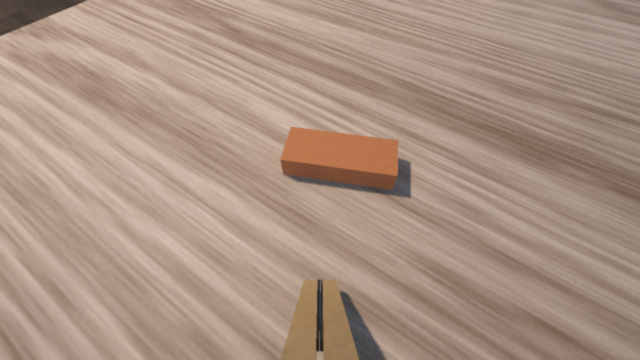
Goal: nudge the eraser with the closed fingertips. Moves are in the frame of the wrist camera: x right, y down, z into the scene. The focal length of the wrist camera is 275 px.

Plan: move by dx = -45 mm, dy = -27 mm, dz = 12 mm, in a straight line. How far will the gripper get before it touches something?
All the way
